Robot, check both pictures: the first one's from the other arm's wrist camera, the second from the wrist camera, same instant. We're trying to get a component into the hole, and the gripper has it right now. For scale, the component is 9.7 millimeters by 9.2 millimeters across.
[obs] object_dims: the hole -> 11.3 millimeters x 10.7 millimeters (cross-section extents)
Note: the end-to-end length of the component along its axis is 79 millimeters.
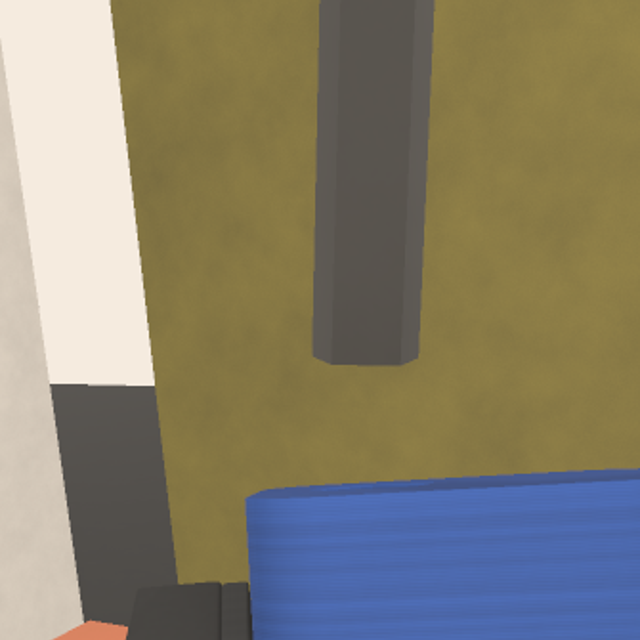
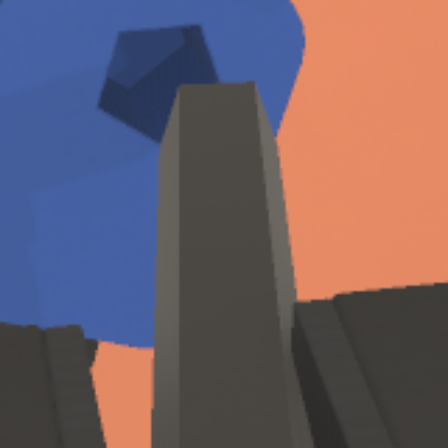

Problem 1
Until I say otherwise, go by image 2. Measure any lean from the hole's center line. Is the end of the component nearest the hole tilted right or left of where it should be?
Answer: right

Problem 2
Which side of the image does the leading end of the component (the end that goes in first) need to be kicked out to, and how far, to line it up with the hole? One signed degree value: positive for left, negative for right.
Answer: 12°

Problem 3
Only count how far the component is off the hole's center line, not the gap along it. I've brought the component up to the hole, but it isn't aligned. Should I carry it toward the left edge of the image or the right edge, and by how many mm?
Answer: The left edge, 2.4 mm

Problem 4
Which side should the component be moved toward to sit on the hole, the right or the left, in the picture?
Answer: left

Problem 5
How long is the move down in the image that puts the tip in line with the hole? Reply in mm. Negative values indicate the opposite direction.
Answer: -0.5

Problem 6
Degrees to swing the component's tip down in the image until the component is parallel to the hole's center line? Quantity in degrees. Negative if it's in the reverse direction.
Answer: 2

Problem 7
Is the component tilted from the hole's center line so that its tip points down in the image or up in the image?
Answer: up
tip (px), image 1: [365, 359]
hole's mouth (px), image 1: [372, 486]
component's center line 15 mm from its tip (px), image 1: [371, 186]
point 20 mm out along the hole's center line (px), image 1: [360, 258]
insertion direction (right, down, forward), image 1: [0.06, 1.00, 0.07]
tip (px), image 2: [217, 130]
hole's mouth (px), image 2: [161, 82]
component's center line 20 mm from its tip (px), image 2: [222, 230]
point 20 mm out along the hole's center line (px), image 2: [212, 161]
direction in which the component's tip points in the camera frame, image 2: [0.14, -0.45, 0.88]
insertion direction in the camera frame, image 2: [-0.06, -0.42, 0.90]
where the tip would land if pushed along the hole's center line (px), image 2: [188, 87]
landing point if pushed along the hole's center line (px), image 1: [371, 485]
